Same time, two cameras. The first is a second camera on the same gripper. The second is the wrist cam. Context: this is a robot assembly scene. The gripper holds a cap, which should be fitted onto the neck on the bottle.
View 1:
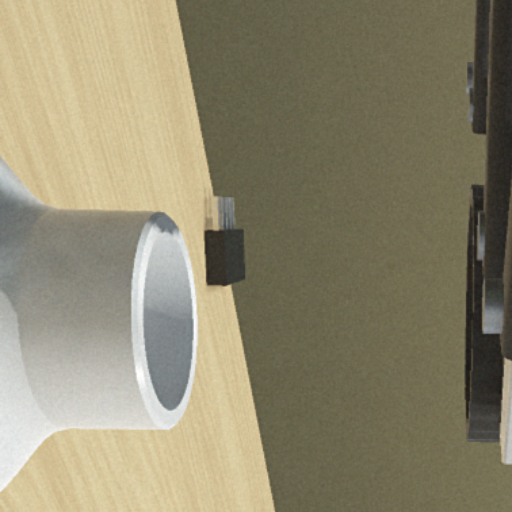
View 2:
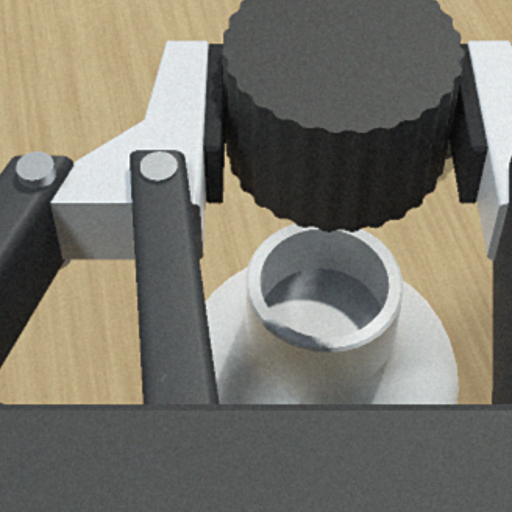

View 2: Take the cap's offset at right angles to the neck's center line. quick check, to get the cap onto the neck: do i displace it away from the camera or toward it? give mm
away from the camera, 2 mm
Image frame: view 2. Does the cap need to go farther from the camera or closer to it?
Farther from the camera, by 2 mm.
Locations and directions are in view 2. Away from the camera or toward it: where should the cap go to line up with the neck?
Away from it
